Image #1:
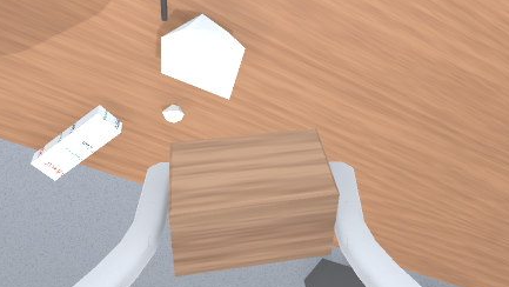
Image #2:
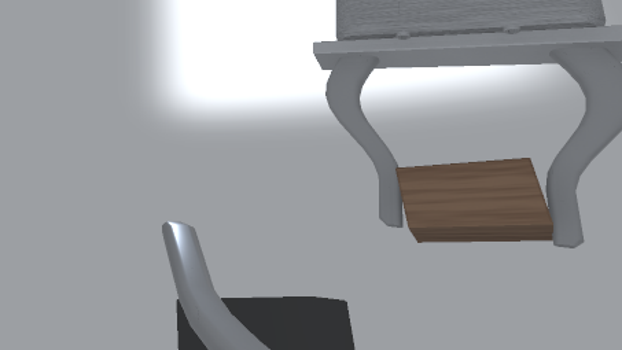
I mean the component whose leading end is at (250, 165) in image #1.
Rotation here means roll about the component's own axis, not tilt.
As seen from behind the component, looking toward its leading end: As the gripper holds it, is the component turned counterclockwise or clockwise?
clockwise
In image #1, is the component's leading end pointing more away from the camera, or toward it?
toward
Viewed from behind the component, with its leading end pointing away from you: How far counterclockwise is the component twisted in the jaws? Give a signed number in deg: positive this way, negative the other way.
-9
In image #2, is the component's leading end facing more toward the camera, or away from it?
toward
